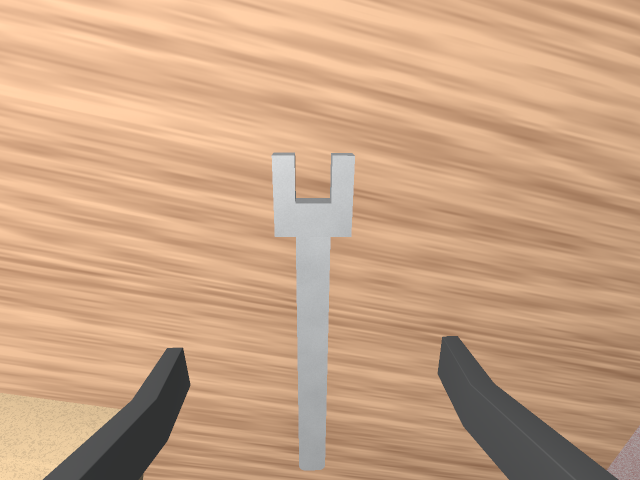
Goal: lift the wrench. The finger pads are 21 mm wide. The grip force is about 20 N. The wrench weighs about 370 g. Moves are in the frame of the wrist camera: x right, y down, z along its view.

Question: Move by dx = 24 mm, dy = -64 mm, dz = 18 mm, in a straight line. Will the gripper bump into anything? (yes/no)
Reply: no

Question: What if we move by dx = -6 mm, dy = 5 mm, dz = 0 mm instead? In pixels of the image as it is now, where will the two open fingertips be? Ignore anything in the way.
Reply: (173, 377) and (426, 366)

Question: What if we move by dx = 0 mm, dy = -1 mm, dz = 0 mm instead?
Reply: (187, 363) and (440, 352)

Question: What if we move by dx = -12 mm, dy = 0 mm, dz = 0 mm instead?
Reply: (159, 366) and (412, 355)

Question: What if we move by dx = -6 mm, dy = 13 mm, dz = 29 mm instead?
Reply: (197, 371) and (410, 361)

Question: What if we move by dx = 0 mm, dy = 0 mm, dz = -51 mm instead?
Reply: (118, 432) and (499, 414)
